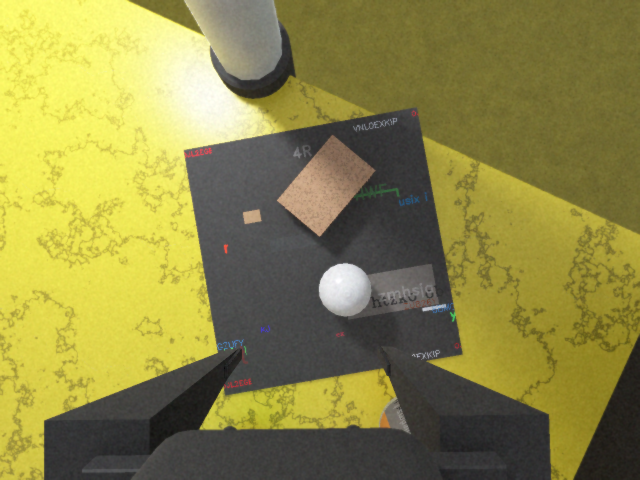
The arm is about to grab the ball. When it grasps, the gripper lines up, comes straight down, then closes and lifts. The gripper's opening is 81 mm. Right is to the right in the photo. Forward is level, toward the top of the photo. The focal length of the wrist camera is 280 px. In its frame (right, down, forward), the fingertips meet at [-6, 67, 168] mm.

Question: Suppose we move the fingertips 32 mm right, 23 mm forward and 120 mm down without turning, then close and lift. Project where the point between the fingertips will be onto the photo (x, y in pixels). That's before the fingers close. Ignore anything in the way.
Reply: [346, 284]

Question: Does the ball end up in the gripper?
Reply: Yes

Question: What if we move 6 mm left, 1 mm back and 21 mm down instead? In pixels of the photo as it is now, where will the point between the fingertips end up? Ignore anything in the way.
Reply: [301, 342]

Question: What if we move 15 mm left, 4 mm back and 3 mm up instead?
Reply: [284, 362]

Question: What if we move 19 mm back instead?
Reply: [309, 384]

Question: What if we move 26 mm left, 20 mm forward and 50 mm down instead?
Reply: [278, 301]
